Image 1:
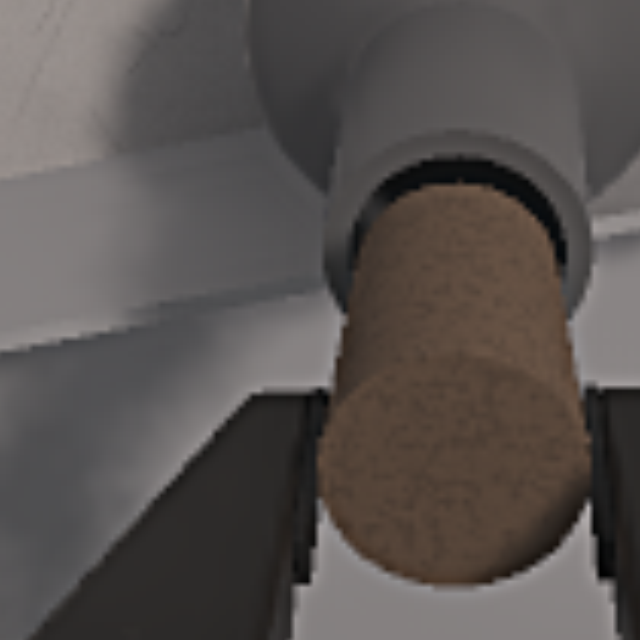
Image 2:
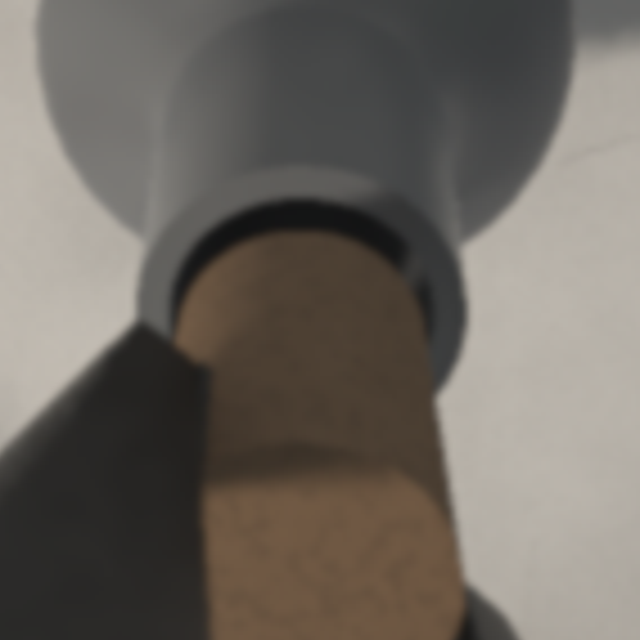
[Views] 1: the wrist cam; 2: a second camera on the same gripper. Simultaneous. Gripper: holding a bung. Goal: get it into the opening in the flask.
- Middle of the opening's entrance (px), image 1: (457, 254)
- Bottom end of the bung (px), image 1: (456, 273)
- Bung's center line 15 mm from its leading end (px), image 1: (455, 366)
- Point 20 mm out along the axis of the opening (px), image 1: (455, 377)
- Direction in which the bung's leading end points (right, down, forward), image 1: [0.01, -0.35, 0.94]
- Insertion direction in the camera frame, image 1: [0.02, -0.35, 0.94]
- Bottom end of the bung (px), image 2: (301, 341)
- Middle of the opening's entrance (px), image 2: (301, 315)
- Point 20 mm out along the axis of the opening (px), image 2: (299, 467)
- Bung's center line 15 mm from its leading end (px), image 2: (299, 455)
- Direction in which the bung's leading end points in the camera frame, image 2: [0.01, -0.35, 0.94]
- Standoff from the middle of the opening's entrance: 4 mm
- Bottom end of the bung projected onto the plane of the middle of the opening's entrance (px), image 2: (301, 316)
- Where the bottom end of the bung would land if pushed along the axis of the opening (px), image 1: (457, 253)
